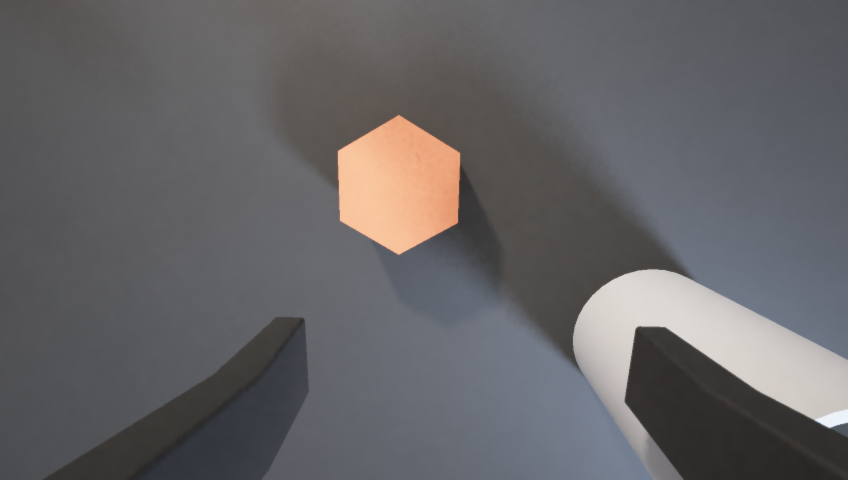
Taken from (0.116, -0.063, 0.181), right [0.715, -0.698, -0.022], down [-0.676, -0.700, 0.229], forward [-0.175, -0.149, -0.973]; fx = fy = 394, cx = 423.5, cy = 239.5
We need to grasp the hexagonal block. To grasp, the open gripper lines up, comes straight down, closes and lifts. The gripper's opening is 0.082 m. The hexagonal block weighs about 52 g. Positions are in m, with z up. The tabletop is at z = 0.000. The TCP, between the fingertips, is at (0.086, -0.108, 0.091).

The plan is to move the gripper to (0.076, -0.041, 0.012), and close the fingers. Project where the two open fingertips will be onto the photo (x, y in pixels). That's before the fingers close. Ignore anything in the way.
(233, 175) and (424, 179)

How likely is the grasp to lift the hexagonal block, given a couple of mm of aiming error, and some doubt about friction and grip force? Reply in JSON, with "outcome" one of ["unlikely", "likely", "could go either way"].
{"outcome": "unlikely"}

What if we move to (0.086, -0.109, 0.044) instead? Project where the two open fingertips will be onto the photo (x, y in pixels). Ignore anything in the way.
(348, 294) and (570, 300)

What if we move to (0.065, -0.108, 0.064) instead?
(289, 356) and (538, 362)

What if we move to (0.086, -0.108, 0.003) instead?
(364, 260) and (538, 264)

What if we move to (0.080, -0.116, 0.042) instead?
(352, 314) and (568, 320)

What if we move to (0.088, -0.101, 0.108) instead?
(264, 377) and (660, 388)

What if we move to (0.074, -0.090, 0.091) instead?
(224, 339) and (548, 348)

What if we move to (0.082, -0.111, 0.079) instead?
(318, 350) and (604, 358)

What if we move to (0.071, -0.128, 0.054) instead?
(354, 366) and (582, 373)
